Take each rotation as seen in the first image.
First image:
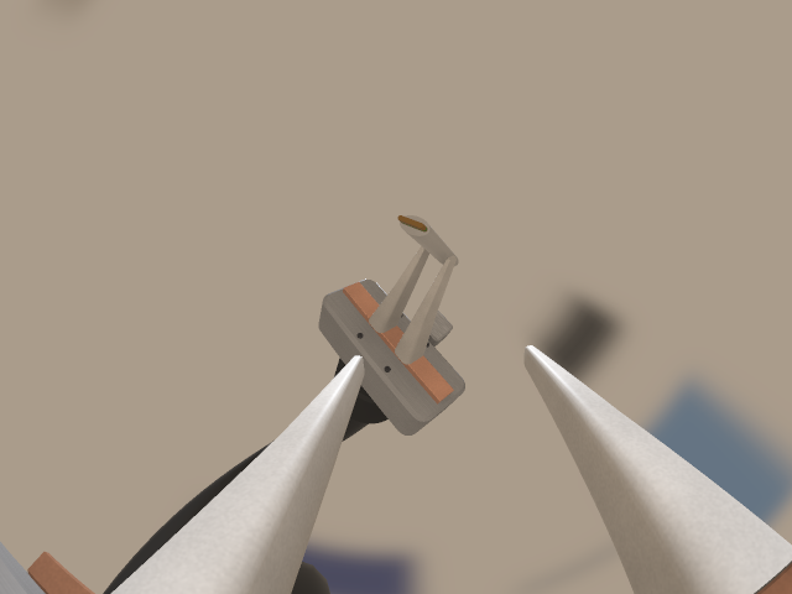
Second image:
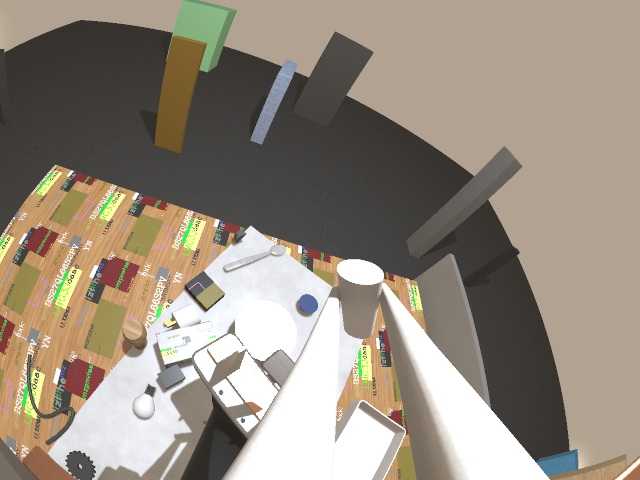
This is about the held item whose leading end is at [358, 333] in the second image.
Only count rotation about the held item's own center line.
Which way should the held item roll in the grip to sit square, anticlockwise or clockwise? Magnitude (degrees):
19° clockwise
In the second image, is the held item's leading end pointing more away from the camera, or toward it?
Away
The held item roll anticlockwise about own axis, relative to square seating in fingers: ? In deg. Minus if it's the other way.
19
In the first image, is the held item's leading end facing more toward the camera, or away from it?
Toward
